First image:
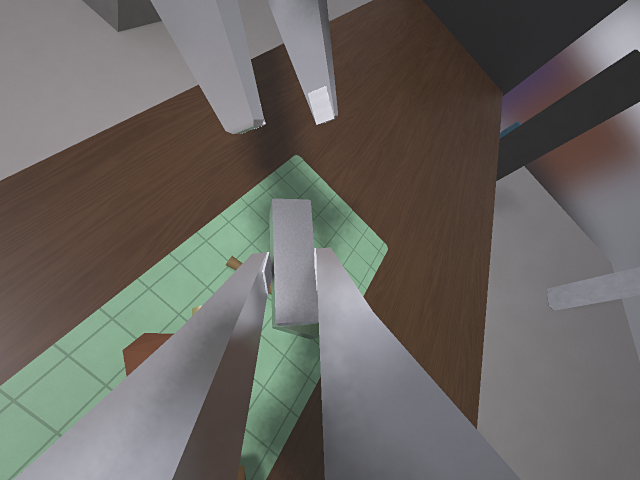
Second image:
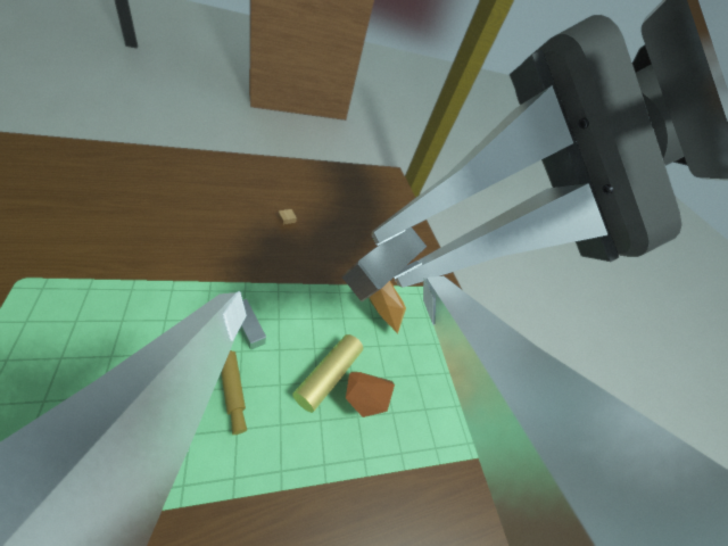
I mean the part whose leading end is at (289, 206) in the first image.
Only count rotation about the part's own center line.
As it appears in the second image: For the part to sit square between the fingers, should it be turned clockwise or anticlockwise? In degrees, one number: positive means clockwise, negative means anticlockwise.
15
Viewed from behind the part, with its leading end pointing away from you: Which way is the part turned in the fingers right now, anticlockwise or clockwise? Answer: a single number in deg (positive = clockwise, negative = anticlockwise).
15
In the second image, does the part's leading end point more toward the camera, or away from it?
toward
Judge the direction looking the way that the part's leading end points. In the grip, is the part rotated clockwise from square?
yes
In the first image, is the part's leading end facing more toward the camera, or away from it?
away
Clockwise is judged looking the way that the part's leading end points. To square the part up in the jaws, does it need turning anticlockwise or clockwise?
anticlockwise
